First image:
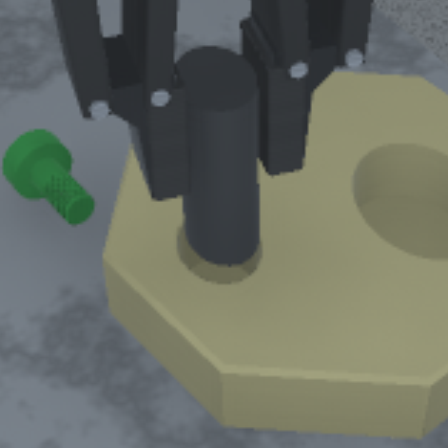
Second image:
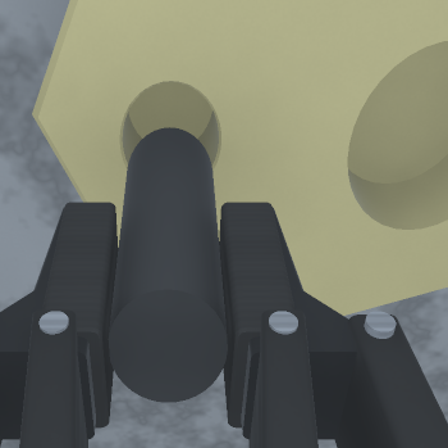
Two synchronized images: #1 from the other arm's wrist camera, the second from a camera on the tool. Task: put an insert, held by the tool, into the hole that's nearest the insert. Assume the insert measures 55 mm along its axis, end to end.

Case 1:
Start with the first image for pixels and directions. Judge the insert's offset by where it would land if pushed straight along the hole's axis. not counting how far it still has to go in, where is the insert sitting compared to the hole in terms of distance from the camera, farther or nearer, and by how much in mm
nearer, 4.7 mm
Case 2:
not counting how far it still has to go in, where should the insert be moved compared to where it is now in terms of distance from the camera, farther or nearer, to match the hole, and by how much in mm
farther, 4.7 mm
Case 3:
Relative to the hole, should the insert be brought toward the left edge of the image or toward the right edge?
It should be brought toward the left edge.
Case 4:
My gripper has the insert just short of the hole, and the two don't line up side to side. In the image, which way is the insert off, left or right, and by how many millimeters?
Right, 1.1 mm
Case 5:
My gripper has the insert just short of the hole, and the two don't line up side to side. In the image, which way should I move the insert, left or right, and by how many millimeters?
Left, 1.1 mm
